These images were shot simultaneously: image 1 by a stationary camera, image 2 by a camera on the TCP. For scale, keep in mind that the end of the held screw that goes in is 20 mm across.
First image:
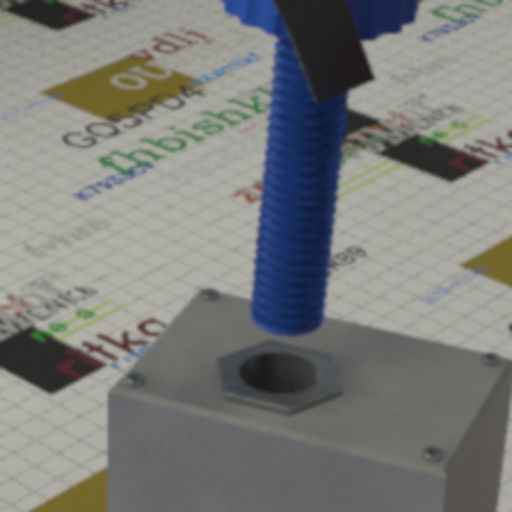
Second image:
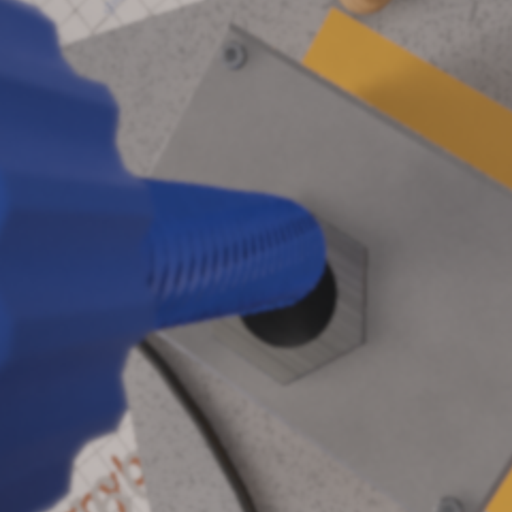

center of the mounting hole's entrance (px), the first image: x=279, y=372
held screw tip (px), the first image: x=286, y=318
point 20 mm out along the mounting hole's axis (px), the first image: x=282, y=307
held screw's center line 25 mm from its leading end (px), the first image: x=295, y=235
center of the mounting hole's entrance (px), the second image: x=284, y=293
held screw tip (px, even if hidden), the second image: x=275, y=251
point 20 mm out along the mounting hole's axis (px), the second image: x=240, y=298
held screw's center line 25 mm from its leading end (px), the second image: x=216, y=252
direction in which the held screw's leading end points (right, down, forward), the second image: [0.22, -0.04, 0.98]
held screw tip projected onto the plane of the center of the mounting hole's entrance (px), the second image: x=299, y=251
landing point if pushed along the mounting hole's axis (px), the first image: x=284, y=356
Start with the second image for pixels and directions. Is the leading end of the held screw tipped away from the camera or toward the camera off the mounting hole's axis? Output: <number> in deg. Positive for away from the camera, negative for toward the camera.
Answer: 2
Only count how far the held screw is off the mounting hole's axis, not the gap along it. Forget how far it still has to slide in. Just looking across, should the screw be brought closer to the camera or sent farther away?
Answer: farther away
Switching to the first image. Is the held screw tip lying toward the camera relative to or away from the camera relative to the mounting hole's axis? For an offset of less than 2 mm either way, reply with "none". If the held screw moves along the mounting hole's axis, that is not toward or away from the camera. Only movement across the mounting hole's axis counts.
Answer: away
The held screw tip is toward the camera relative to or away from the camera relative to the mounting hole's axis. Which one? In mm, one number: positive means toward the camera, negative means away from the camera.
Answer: -8.4
